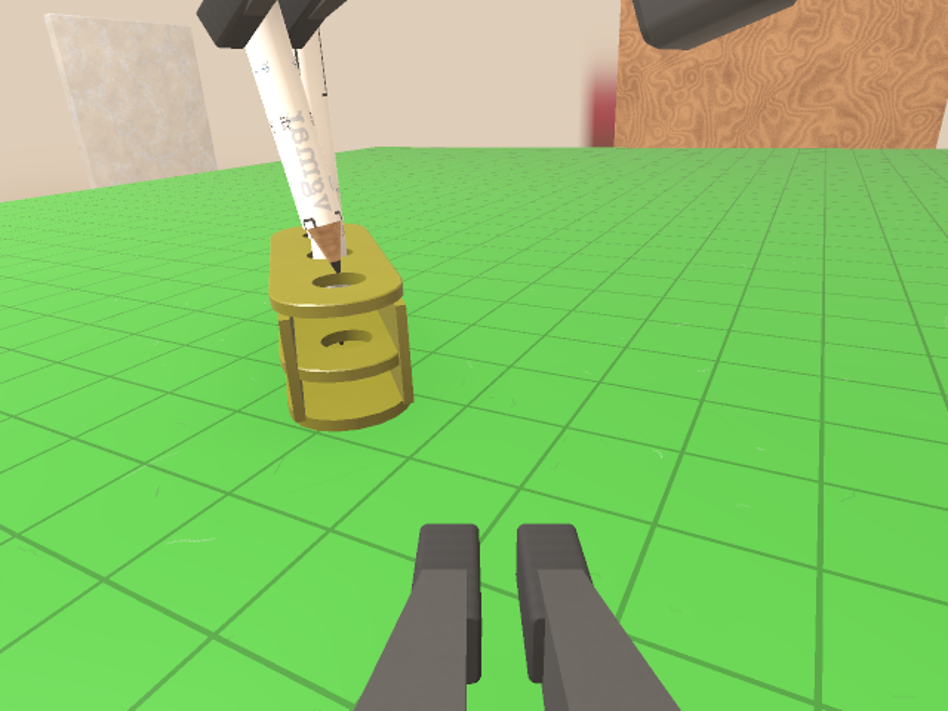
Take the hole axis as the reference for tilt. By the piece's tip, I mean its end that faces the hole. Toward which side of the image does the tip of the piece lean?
Right
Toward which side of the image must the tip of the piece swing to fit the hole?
Left
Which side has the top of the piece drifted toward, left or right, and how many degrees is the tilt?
Left, 10°
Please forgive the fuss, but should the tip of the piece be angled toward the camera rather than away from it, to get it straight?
No
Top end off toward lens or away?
away
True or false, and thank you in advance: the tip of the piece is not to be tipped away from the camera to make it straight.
False
